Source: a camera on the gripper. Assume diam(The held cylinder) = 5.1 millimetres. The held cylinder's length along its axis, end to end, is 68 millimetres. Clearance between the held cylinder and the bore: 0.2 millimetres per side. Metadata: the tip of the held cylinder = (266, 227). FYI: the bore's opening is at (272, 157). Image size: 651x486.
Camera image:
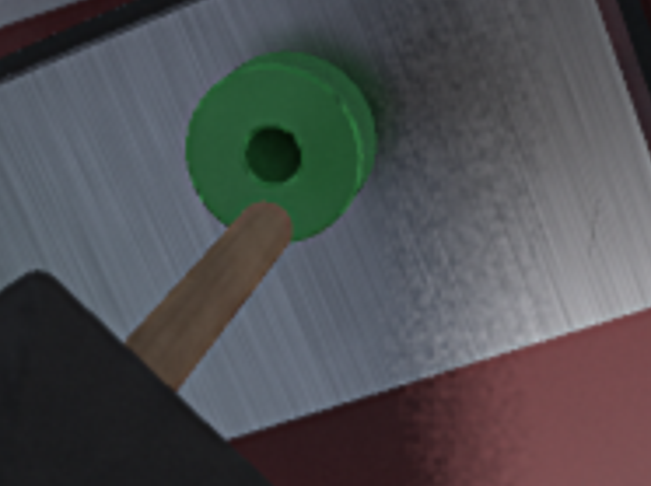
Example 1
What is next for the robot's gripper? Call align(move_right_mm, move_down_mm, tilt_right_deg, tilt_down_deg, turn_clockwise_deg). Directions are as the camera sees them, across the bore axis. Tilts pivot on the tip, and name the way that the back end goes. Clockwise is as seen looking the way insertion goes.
align(-1.4, -4.5, 0, 0, 0)
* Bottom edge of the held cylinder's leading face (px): (266, 249)
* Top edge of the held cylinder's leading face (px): (266, 205)
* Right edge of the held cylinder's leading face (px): (289, 228)
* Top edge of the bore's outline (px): (272, 128)
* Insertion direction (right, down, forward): [0.21, -0.35, 0.91]
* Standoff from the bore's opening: 8 mm
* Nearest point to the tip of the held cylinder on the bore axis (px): (251, 178)
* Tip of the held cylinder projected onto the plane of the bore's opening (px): (286, 204)
